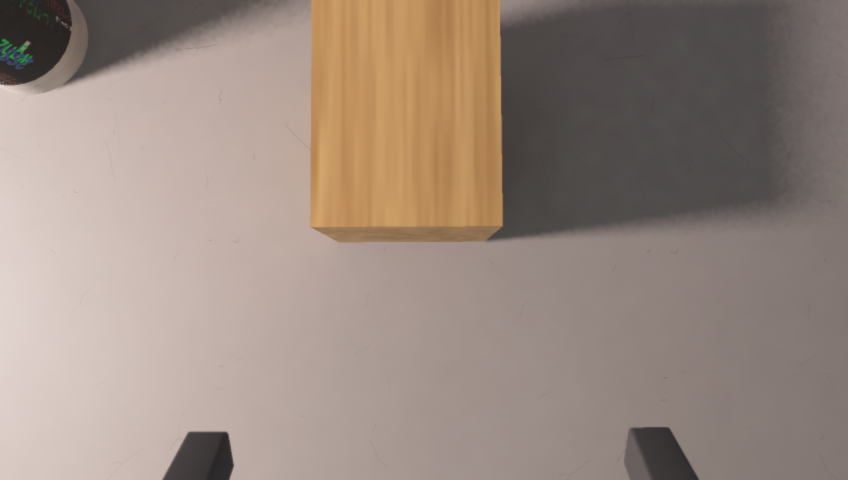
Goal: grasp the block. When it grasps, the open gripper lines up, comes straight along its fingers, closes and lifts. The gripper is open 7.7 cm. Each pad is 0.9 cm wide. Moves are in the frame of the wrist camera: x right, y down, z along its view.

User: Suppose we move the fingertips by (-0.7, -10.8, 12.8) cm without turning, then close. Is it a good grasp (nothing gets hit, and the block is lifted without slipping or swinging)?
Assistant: Yes.
